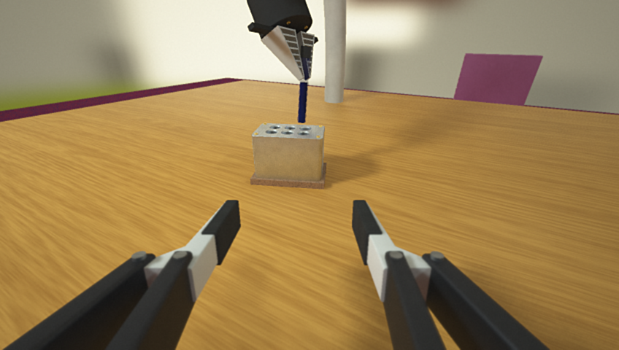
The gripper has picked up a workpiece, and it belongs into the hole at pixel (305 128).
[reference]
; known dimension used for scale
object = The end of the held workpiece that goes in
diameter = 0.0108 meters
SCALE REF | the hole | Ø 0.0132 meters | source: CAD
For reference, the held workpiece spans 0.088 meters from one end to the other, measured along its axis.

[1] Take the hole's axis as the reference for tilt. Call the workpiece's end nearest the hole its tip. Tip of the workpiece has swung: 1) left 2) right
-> 1
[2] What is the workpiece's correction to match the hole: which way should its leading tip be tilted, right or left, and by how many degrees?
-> Right, 4 degrees
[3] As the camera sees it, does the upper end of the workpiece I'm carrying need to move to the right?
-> No
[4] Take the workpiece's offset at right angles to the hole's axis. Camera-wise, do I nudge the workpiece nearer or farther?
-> nearer
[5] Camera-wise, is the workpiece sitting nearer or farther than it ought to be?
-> farther
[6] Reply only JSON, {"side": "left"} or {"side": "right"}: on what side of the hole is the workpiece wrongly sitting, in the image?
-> {"side": "left"}
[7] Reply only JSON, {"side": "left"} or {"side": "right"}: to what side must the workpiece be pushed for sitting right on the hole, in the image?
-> {"side": "right"}
